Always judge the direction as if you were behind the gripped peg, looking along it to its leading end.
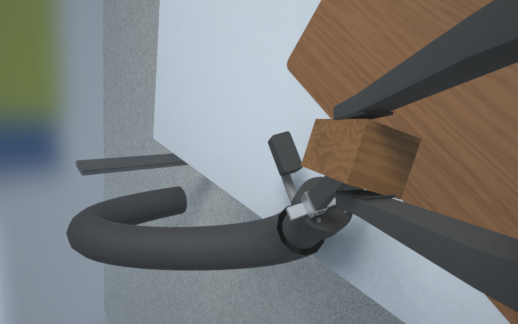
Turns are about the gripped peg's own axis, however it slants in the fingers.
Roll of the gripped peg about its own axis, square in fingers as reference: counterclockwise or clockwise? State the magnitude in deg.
17° clockwise

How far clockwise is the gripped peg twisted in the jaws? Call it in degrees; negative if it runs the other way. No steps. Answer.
17
